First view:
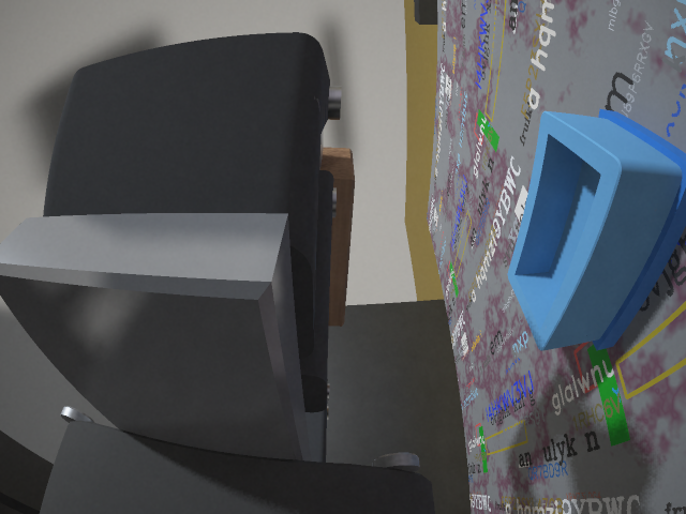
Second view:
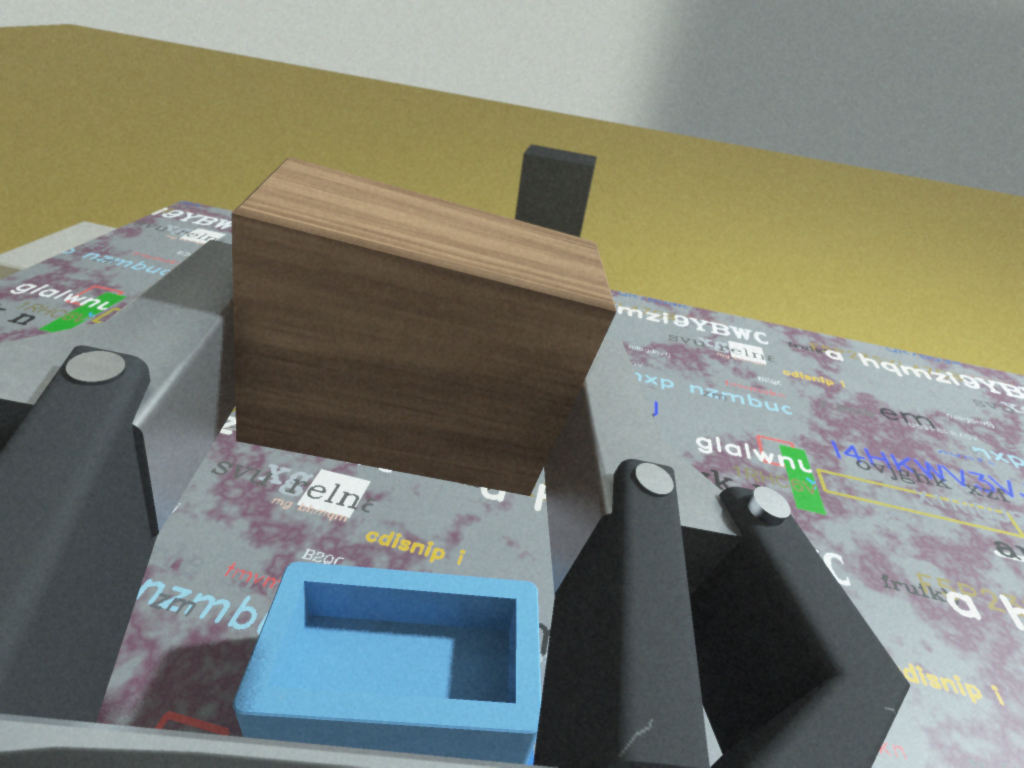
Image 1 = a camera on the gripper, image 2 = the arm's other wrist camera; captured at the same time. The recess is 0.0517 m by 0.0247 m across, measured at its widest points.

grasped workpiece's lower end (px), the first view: (348, 242)
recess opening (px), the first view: (549, 237)
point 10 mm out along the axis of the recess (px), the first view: (519, 238)
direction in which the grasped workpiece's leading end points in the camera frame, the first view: [1.00, 0.03, 0.04]
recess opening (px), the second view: (403, 638)
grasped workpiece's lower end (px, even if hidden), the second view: (398, 430)
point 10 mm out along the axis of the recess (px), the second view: (403, 613)
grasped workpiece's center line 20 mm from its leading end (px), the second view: (419, 338)
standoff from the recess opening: 57 mm
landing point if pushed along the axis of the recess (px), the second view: (396, 611)
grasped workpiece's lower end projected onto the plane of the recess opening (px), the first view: (538, 231)
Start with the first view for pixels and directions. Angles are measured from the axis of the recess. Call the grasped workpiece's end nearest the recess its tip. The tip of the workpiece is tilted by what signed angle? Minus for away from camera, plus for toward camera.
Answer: -7°
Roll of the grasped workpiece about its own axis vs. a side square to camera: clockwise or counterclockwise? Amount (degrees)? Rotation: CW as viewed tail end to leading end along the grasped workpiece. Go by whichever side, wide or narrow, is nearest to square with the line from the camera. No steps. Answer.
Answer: 36 deg clockwise
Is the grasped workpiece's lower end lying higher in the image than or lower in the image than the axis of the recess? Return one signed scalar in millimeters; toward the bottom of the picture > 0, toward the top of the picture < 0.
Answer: -2
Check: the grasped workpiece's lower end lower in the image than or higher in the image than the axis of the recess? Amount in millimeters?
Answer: 2 mm higher
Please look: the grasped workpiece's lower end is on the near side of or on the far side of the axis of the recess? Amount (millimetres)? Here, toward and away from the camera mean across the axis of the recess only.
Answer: 7 mm to the far side
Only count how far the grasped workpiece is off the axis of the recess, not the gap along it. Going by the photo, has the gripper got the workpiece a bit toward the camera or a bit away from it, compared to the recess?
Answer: A bit away from the camera, 7 mm.
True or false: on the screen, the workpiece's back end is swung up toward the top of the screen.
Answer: True
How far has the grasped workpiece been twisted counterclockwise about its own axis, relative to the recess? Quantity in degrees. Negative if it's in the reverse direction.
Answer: 1
